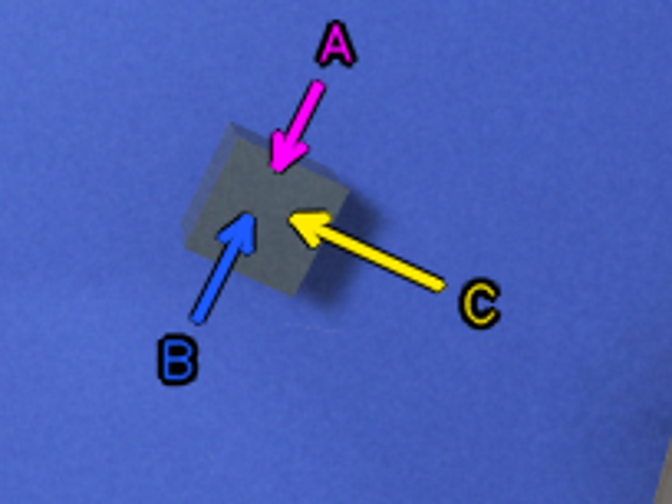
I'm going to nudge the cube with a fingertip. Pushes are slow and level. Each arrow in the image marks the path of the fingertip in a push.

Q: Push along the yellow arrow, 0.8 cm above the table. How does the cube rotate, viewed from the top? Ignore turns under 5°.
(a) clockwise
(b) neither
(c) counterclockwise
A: b
